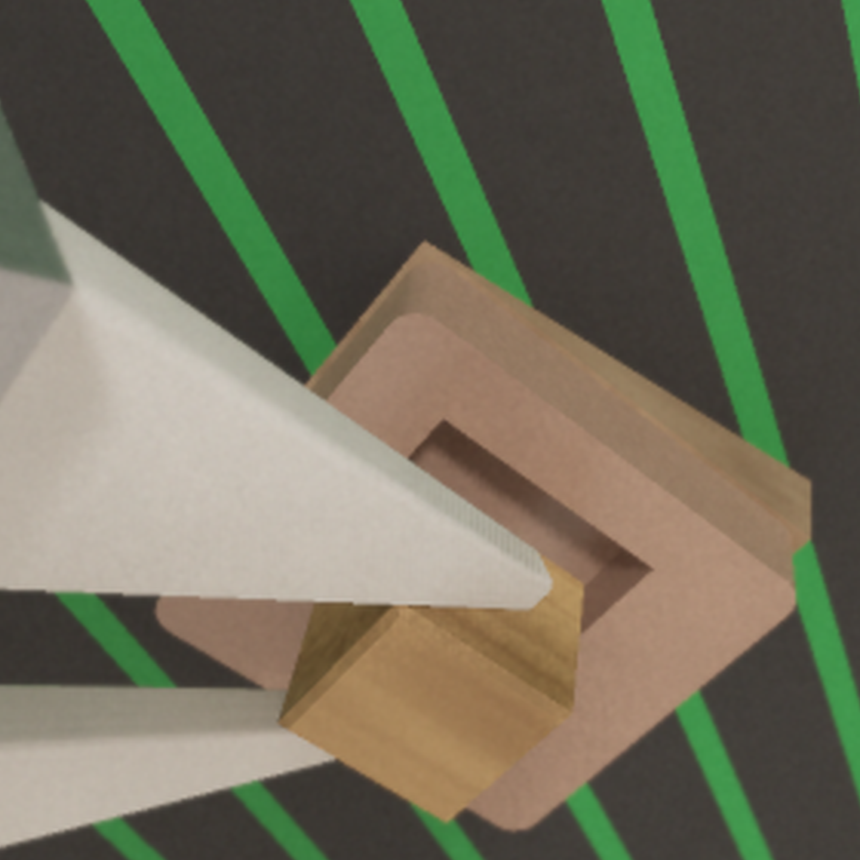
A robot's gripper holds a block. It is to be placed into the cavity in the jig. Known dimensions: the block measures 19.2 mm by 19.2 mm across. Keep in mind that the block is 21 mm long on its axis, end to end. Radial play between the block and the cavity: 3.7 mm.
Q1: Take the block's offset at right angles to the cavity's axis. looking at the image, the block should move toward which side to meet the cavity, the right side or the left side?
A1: the right side

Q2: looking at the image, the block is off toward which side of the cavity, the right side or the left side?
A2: the left side

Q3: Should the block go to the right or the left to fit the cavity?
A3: It should go to the right.

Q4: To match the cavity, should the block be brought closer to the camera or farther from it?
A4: Farther
